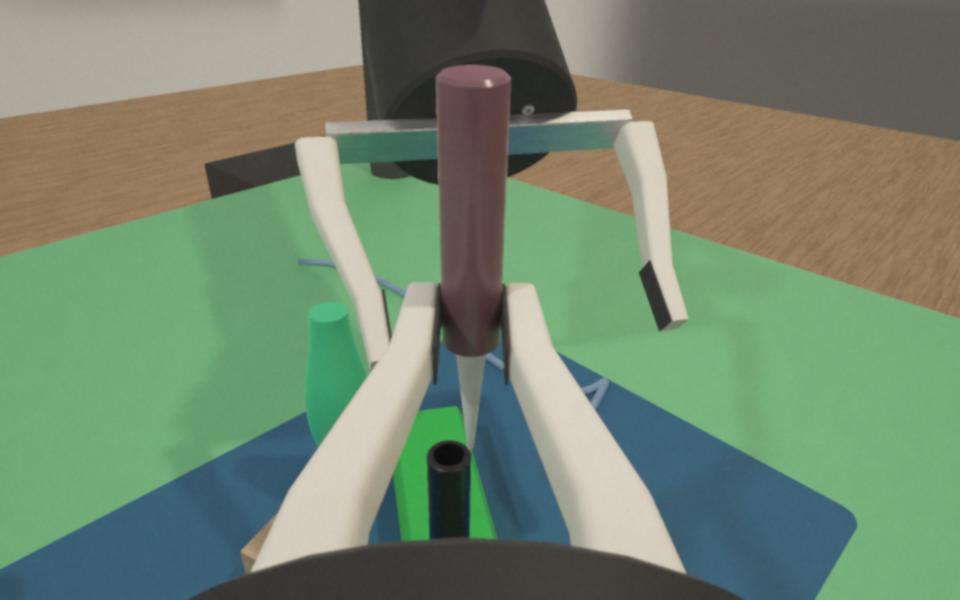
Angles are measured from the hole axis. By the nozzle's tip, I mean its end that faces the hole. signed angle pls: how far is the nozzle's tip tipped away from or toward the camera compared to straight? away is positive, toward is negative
+2.7°

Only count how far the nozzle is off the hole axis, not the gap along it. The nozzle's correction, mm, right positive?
-6.1 mm

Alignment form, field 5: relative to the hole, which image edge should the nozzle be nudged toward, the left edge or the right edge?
Left edge

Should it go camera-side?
Yes.
